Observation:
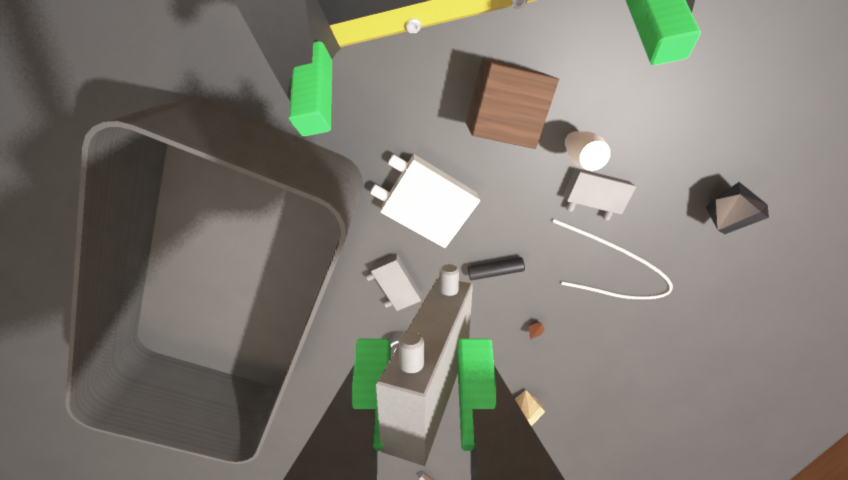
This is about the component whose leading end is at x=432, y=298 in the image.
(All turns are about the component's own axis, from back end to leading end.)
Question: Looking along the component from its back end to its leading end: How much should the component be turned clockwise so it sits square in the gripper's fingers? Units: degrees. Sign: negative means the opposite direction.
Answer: 18.8
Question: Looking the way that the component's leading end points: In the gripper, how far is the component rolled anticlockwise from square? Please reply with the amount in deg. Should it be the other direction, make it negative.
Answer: 18.8
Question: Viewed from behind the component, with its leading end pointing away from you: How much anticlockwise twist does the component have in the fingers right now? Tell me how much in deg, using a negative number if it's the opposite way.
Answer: 18.8
